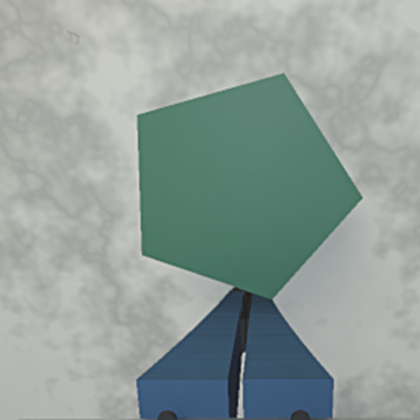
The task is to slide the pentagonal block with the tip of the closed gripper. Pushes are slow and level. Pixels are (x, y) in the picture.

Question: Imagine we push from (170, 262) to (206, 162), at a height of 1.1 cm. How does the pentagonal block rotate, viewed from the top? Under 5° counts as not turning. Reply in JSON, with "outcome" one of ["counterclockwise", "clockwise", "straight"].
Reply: {"outcome": "clockwise"}
